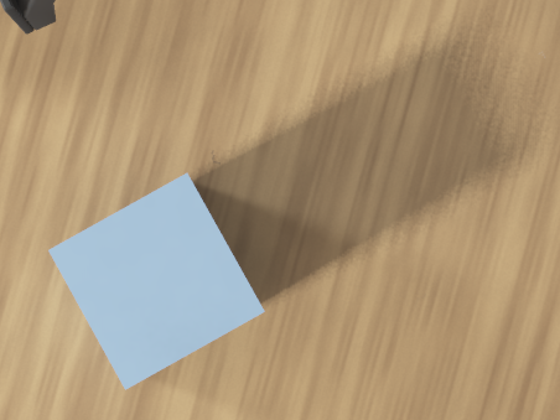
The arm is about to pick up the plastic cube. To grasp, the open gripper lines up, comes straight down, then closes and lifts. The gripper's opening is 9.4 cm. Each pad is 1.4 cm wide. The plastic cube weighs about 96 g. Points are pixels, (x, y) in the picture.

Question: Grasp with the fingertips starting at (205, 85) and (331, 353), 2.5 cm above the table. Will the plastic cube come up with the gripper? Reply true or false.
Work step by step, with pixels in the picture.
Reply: Way in: clear.
Between the pads: nothing. They close 0.7 cm to the side of it.
Answer: false
